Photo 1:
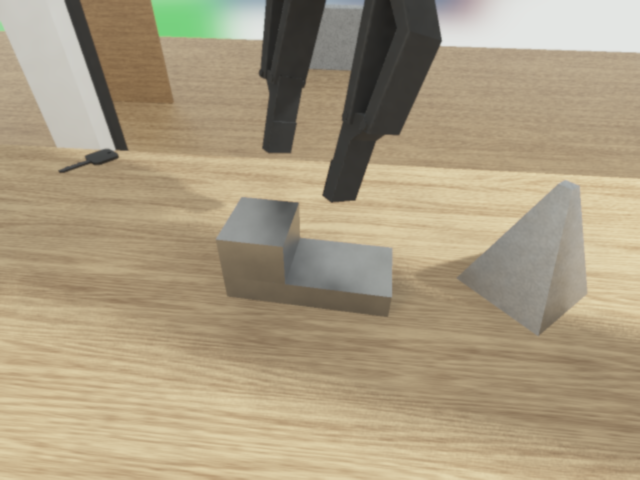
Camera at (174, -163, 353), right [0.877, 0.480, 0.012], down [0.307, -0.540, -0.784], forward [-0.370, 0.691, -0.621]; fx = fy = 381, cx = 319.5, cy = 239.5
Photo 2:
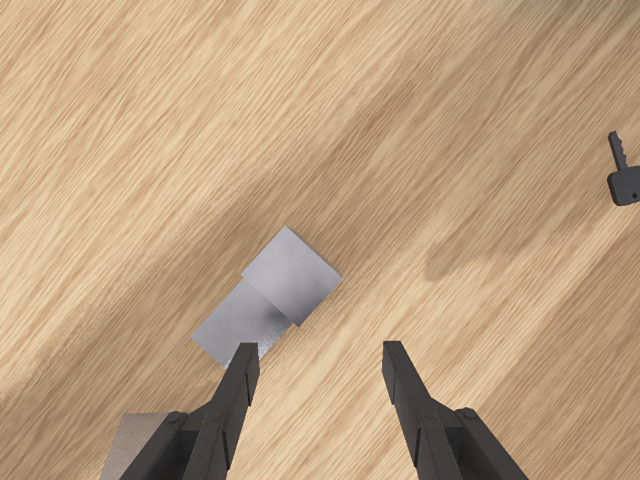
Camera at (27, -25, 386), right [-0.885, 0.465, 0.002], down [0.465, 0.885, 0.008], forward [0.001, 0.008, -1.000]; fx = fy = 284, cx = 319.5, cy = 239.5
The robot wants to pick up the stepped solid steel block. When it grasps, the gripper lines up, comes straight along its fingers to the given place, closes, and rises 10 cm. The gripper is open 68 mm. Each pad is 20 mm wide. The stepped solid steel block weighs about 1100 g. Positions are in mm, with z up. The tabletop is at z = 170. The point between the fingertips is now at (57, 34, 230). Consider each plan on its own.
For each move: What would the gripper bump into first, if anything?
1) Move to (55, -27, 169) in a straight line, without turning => The stepped solid steel block
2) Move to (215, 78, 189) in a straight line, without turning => The steel pyramid
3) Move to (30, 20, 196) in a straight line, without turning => The stepped solid steel block
